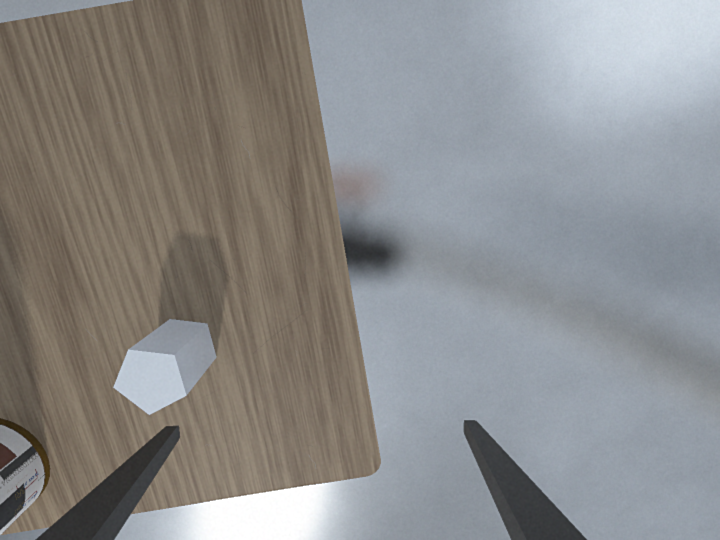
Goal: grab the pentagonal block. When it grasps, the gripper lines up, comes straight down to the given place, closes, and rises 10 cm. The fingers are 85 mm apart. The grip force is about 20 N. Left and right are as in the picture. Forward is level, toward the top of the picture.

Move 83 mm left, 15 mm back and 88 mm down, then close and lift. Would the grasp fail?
No
